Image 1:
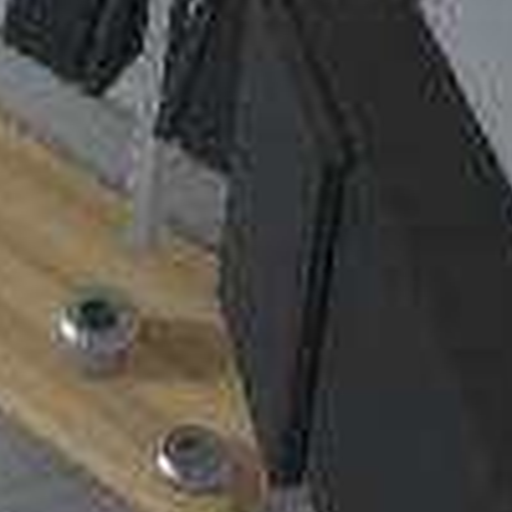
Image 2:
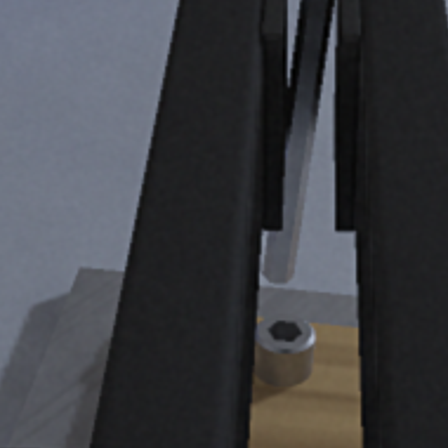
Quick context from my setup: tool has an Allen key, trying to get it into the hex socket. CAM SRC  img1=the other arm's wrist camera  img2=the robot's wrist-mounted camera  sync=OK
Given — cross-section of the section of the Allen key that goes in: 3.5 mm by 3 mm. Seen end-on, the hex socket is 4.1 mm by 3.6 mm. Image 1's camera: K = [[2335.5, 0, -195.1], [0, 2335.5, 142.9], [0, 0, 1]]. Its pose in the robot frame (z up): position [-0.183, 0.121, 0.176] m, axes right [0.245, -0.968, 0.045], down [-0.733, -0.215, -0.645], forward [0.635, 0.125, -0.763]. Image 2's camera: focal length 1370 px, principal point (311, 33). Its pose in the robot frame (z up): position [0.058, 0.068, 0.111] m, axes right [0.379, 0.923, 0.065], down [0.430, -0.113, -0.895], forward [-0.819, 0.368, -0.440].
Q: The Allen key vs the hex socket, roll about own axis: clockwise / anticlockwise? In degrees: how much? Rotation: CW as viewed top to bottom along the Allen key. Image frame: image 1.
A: Anticlockwise, 4°

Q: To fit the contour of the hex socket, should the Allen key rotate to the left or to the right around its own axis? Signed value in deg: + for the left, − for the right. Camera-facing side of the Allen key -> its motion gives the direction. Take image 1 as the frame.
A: 4

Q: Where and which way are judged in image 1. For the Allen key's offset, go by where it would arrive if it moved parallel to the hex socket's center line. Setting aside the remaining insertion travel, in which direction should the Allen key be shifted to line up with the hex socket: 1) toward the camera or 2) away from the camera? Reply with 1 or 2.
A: 1

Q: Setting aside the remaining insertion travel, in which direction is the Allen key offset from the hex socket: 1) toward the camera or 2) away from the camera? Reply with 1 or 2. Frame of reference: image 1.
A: 2

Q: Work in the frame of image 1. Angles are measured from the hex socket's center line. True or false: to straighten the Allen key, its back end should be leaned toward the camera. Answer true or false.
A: false

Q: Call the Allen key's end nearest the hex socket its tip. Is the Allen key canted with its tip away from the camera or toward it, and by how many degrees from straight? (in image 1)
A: Tip away from the camera, 2°

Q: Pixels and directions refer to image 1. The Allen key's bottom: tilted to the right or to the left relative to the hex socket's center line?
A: Right

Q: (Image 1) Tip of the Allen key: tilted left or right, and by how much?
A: Right by 5°

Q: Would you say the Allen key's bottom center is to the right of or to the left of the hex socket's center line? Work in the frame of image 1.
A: Right

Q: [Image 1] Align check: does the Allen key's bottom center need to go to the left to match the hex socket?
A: Yes

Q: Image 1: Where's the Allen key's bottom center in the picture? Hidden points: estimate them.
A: (144, 238)

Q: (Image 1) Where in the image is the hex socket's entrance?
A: (99, 314)

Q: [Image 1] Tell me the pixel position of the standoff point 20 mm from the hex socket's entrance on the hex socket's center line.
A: (134, 169)

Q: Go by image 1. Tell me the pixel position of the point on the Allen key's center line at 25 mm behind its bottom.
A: (165, 40)

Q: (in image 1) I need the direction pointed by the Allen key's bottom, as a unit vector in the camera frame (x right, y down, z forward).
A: [0.05, 0.64, 0.77]

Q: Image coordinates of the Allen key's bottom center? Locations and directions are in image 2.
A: (277, 277)

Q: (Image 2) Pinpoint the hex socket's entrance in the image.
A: (284, 331)

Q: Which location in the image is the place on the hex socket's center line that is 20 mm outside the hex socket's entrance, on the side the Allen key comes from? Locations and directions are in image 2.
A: (295, 183)

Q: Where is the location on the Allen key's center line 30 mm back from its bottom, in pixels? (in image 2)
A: (313, 26)

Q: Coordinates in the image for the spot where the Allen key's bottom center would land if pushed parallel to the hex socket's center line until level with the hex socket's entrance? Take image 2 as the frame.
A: (272, 345)

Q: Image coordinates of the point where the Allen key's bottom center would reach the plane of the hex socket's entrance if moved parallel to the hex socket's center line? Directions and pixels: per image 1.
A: (127, 303)

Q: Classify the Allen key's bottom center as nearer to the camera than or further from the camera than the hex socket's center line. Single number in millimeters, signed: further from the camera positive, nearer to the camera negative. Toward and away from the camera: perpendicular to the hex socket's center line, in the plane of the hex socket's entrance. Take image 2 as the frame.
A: -2.6
